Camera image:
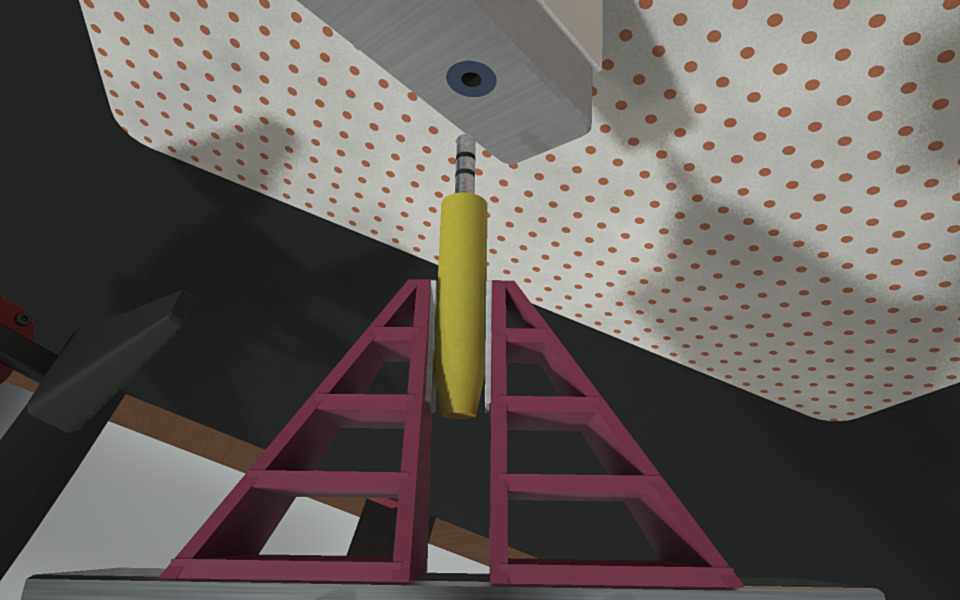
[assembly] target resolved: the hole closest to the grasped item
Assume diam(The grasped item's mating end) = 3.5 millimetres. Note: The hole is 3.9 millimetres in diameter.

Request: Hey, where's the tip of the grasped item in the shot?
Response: (466, 137)
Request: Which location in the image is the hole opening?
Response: (471, 79)
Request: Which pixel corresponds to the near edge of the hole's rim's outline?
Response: (472, 72)
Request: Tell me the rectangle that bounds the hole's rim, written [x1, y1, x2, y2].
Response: [461, 71, 481, 86]
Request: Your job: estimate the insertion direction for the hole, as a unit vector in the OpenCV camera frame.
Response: [0.08, -0.93, 0.37]
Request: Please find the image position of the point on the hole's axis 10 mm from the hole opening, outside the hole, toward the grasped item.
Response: (466, 123)
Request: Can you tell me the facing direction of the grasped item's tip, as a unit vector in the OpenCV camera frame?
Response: [0.01, -0.93, 0.37]
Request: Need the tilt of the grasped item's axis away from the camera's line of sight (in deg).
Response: 53.1°
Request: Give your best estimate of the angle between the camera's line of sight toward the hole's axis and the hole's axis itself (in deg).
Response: 48.3°
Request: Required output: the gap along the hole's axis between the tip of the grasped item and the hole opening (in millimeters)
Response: 11.4 mm
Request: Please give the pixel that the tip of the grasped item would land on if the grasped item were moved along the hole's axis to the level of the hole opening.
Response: (471, 88)
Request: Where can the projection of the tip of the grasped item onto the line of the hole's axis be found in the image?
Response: (465, 130)
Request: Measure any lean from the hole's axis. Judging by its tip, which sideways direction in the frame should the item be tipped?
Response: Right
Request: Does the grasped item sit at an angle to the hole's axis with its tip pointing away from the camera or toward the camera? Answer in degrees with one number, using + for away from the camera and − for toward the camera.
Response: 0.4
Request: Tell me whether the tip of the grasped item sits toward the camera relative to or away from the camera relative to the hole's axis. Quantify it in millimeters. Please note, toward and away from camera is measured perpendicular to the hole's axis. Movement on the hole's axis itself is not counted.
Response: Away, 2.2 mm
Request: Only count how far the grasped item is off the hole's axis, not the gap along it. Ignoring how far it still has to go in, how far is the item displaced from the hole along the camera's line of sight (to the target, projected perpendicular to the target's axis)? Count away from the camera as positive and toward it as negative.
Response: +2.2 mm
